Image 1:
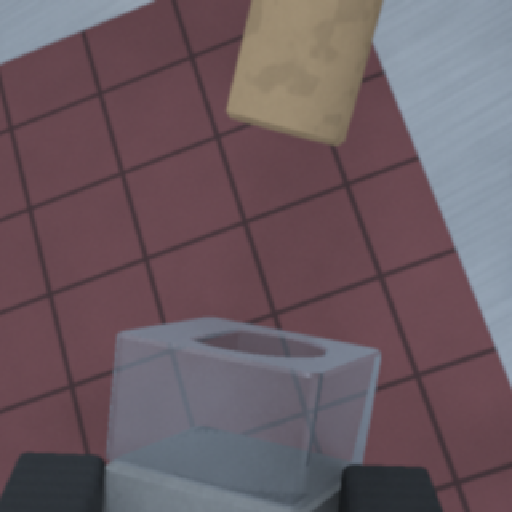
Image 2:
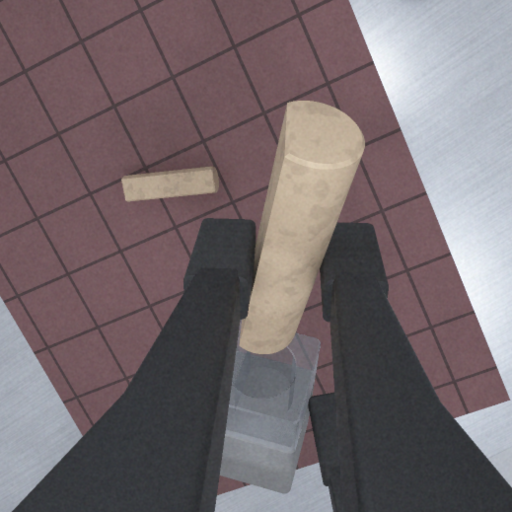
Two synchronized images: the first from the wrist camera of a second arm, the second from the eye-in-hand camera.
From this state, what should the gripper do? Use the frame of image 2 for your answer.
Tilt the gripped peg's tail end 8 deg left and 4 deg to the far side, pivoting on its leading end. Turn it 14 deg clockwise, as seen from its tail end. Move the gripped peg 4.0 mm to the far side. Then push it straight in.
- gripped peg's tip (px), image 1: (275, 128)
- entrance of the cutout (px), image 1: (256, 341)
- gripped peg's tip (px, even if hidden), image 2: (261, 324)
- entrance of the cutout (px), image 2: (262, 366)
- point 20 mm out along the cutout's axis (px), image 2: (264, 314)
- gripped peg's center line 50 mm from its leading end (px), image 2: (315, 131)
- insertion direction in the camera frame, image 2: [-0.06, 0.71, 0.70]
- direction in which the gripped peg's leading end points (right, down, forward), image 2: [-0.19, 0.64, 0.74]
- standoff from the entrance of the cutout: 22.2 mm
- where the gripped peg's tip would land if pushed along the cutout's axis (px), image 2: (259, 381)
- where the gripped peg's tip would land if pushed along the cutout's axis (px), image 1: (246, 346)
